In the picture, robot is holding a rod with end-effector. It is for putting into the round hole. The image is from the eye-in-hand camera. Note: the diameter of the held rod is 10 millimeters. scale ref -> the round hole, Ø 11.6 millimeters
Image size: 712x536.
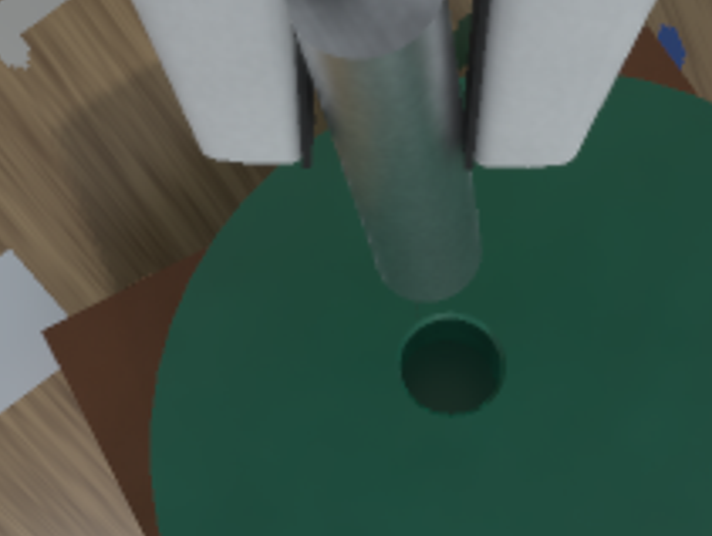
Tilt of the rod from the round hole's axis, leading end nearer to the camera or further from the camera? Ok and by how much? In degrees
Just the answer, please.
0°

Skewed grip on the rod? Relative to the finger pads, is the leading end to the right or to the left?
right

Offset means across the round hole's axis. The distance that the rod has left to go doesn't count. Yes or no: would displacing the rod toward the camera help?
Yes

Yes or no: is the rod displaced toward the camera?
No
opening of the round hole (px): (450, 364)
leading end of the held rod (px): (428, 253)
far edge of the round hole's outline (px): (457, 317)
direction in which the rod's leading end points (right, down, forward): [0.16, 0.30, 0.94]
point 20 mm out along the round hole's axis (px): (463, 298)
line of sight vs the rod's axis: 26°
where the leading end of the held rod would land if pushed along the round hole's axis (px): (418, 344)
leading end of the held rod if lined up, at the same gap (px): (468, 276)
